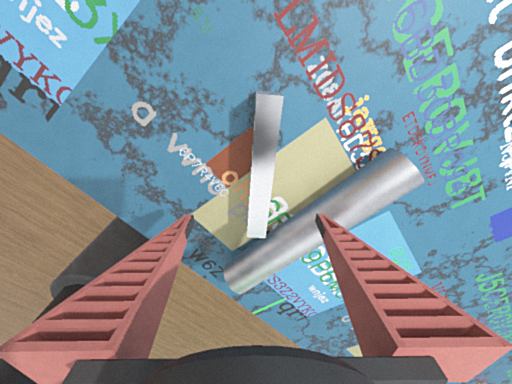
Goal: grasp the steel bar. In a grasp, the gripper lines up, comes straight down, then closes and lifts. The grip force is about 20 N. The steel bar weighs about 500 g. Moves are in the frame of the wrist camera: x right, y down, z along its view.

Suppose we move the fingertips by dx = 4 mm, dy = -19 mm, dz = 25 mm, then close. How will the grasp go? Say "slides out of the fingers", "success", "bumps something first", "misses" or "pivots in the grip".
misses
